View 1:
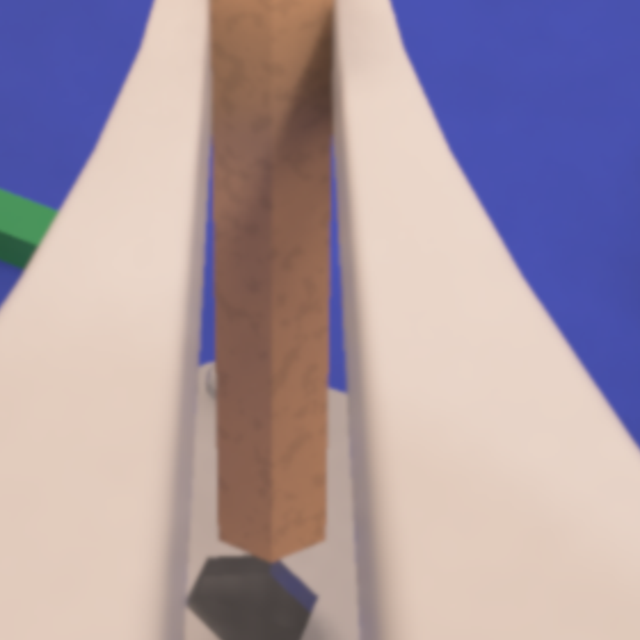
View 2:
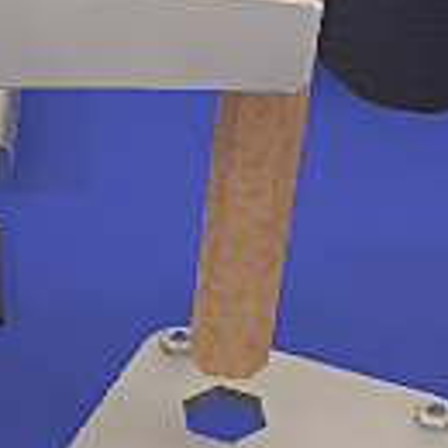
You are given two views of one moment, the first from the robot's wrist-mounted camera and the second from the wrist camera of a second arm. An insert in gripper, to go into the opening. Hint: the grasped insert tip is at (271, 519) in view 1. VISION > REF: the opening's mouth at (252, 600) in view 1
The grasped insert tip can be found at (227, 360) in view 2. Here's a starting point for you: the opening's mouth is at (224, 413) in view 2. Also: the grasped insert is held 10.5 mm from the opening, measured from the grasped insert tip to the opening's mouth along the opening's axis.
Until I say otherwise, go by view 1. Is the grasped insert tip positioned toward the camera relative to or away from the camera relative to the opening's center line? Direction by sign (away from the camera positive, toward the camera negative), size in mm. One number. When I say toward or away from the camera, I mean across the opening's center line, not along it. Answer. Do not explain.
0.0
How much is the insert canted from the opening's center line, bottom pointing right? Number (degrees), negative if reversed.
9.0
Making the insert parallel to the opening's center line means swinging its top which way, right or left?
right
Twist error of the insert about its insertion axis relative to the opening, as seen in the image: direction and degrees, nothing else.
counterclockwise 17.7°
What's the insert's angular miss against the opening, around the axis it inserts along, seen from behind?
17.7 degrees counterclockwise
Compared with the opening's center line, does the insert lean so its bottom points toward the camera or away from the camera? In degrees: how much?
toward, 1.6 degrees
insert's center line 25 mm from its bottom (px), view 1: (271, 294)
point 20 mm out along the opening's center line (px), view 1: (284, 440)
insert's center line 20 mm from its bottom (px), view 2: (244, 233)
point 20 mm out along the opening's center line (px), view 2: (232, 305)
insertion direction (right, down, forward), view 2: [0.06, 0.72, 0.70]
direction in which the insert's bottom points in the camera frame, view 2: [-0.02, 0.81, 0.59]
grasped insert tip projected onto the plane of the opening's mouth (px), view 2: (223, 415)
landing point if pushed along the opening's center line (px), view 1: (255, 601)
